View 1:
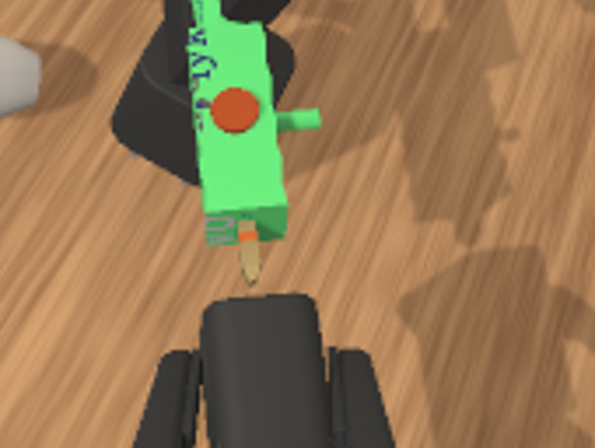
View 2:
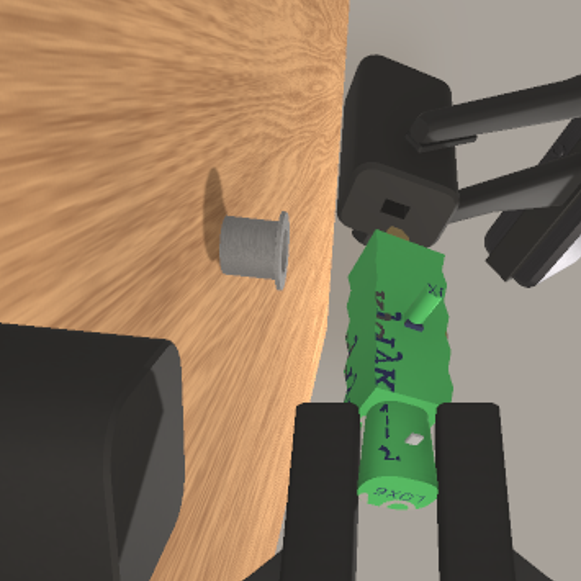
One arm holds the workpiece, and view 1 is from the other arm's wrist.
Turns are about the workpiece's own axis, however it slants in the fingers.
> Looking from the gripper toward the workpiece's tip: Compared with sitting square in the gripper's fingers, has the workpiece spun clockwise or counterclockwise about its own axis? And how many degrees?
26° clockwise
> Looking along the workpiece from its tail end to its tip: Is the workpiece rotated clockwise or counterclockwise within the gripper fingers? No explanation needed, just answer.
Clockwise
